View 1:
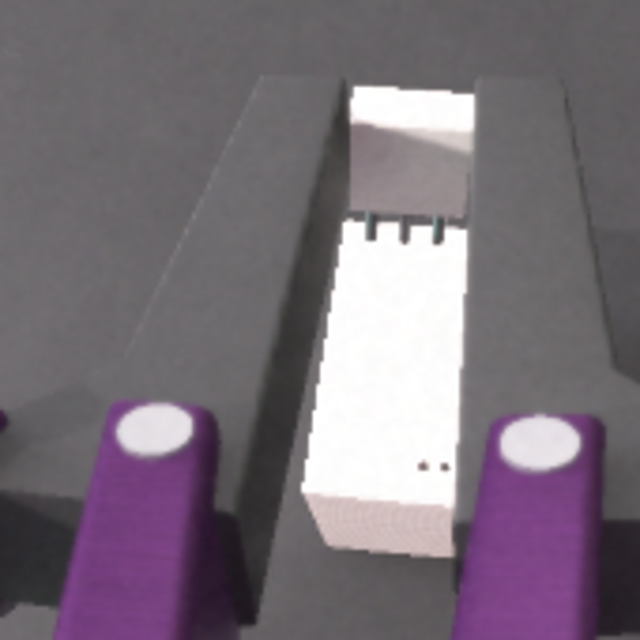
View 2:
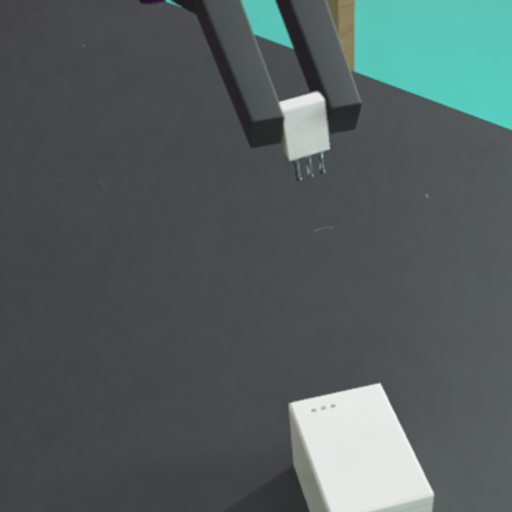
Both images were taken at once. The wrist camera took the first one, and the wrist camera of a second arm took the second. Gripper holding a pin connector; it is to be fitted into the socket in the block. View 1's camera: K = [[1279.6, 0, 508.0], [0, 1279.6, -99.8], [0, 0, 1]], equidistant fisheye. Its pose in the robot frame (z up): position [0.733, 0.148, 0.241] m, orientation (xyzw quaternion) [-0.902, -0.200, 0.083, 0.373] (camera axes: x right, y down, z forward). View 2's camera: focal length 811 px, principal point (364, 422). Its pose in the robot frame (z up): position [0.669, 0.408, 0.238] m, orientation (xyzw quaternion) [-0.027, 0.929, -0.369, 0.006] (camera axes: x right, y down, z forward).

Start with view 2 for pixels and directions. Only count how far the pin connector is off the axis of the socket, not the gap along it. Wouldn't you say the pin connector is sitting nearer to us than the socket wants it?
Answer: No

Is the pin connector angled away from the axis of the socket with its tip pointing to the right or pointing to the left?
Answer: right

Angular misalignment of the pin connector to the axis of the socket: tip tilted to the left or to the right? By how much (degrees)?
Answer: right, 4°
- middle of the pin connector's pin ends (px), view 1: (404, 239)
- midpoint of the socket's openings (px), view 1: (445, 467)
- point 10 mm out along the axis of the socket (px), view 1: (442, 447)
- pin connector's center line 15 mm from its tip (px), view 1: (410, 155)
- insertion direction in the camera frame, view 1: [0.00, 0.71, 0.71]
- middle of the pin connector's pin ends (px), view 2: (310, 176)
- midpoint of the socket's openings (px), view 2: (322, 407)
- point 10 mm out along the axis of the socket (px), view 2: (322, 387)
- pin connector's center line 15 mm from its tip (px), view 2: (303, 127)
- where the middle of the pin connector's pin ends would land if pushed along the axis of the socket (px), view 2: (320, 398)
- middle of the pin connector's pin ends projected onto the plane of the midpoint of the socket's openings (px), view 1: (440, 495)
